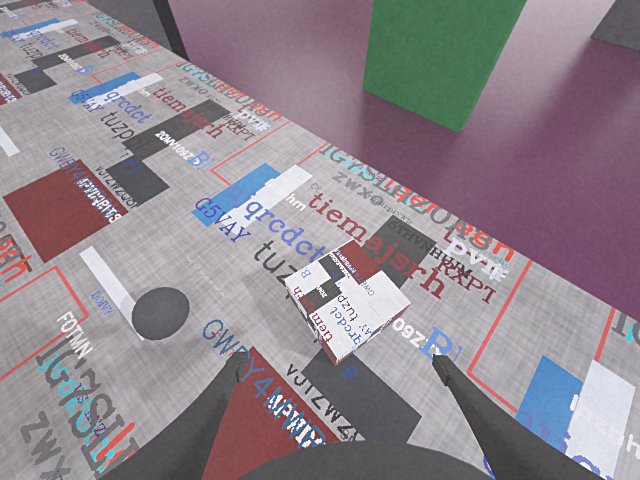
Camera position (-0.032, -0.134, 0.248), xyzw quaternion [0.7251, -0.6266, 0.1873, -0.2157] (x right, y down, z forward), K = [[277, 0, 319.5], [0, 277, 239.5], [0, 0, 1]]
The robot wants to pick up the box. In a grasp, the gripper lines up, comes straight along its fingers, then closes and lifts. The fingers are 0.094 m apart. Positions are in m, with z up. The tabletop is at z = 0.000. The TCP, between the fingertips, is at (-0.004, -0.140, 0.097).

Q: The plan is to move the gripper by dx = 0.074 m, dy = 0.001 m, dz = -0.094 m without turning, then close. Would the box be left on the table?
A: Yes
